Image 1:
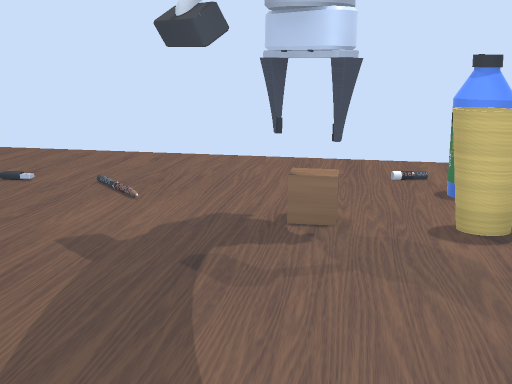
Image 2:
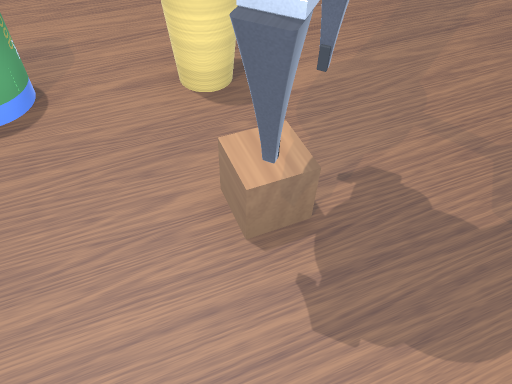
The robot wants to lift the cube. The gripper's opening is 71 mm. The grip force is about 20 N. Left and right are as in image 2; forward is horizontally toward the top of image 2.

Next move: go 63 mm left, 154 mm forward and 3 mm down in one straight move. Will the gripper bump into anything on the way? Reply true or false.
true
